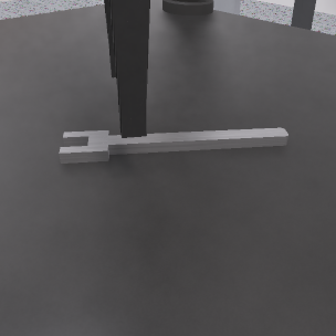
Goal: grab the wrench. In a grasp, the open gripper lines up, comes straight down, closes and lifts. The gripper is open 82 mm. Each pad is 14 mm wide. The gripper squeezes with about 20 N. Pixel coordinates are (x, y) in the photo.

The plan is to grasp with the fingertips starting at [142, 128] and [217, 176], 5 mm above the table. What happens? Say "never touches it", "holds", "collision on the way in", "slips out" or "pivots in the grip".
holds
